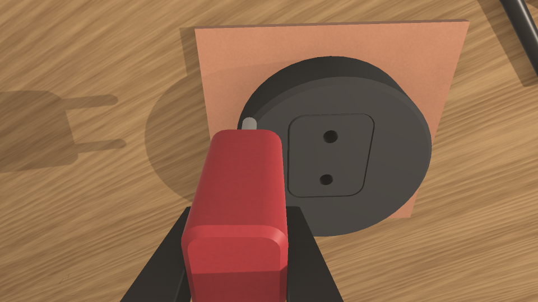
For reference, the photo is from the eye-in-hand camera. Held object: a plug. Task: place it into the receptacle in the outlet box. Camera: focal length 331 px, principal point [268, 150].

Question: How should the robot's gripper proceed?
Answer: Tilt the plug's rear end 3.1 degrees away from the camera, pivoting on its tip. Shift the plug 26 mm right and 14 mm away from the camera. Then slide it straight in.
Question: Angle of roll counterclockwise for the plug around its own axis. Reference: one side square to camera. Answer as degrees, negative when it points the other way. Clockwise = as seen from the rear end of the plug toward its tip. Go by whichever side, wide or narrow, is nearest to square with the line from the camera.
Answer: +6.1
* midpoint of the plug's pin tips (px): [250, 149]
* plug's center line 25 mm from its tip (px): [245, 199]
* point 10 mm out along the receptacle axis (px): [333, 176]
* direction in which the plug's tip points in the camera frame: [0.00, -0.52, 0.85]
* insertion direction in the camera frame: [-0.02, -0.56, 0.83]
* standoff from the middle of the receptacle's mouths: 8 mm
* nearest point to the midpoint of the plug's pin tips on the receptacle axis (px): [332, 173]
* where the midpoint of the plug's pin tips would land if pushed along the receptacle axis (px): [251, 136]
